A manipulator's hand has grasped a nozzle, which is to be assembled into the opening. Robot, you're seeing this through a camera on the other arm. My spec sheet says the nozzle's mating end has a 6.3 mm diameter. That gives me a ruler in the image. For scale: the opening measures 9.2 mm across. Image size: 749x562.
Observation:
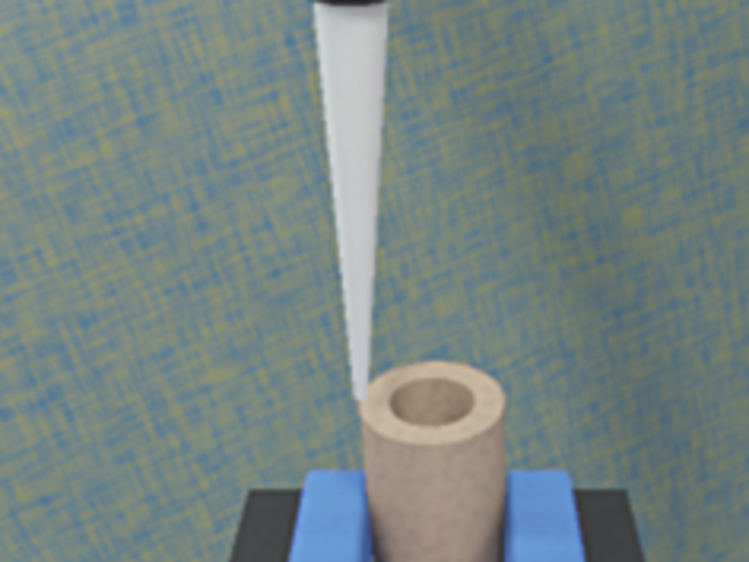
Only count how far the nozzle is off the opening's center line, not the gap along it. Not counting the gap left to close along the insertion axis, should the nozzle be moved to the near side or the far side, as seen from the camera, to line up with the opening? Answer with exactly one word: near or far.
far

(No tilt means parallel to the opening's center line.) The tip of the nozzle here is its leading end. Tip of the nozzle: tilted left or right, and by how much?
Left by 2°

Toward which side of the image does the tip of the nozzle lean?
Left

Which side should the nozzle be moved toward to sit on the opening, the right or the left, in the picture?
right
